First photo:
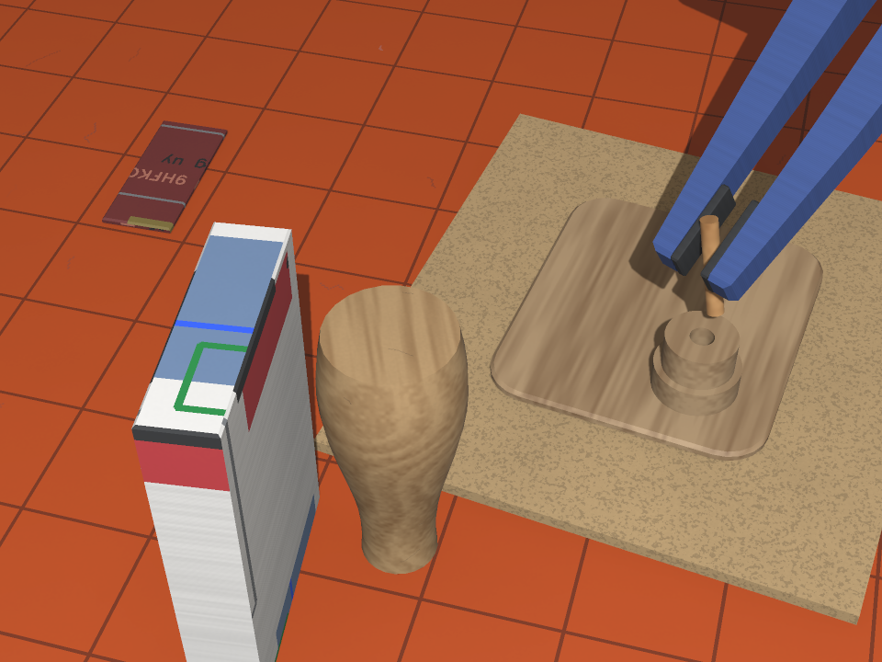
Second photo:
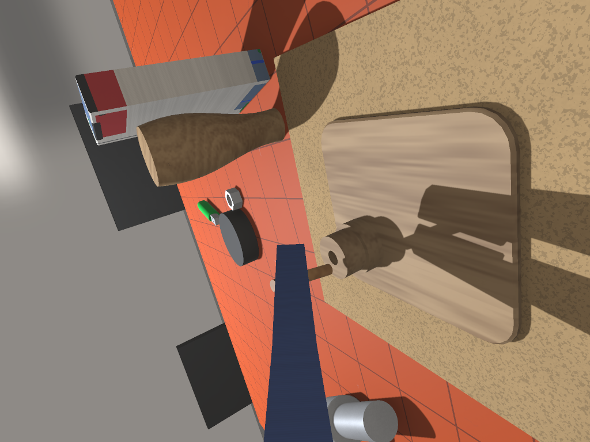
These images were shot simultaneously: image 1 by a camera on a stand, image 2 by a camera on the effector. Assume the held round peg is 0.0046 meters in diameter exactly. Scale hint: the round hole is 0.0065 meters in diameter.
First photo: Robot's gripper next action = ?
Swing the held round peg's back end 11° right and 10° towards the camera, pivoting on its leading end. Shift the held round peg 0.0022 m left and 0.0040 m towards the camera. Then slide it straight in.
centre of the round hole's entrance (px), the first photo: (702, 336)
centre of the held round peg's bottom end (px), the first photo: (715, 311)
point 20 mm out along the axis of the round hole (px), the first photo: (711, 279)
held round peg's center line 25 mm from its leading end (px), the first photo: (709, 227)
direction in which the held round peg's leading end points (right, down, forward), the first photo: [0.16, 0.83, 0.53]
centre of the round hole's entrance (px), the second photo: (332, 257)
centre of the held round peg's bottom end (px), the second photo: (328, 269)
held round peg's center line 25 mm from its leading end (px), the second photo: (278, 284)
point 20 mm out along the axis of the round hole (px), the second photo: (292, 276)
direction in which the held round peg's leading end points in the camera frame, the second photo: [0.79, -0.14, 0.60]
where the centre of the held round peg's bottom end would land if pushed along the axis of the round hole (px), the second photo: (339, 264)
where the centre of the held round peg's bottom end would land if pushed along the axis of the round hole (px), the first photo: (712, 327)
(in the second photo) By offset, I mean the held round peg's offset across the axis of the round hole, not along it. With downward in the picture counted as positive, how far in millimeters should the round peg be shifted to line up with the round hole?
-3.5 mm
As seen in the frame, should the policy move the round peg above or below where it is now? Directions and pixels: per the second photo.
Above
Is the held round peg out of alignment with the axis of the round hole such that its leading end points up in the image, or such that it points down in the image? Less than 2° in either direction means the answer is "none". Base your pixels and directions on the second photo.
down
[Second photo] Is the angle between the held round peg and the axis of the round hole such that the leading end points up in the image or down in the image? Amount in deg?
down, 7°
